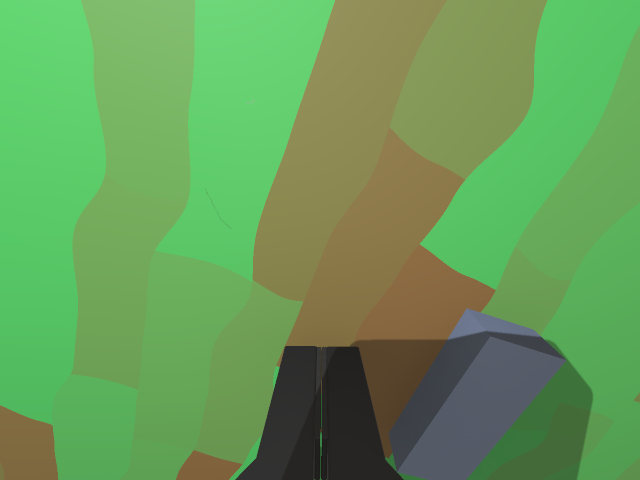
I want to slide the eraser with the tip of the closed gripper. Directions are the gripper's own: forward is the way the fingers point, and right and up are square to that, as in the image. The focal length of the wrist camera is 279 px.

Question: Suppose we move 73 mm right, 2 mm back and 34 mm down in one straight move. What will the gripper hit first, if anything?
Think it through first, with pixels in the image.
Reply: Path of the gripper's tip: [321, 365] to [526, 444]
Height above the table: 6 mm to 6 mm
After 24 mm, a finger hits the eraser at [427, 428].
Answer: The eraser
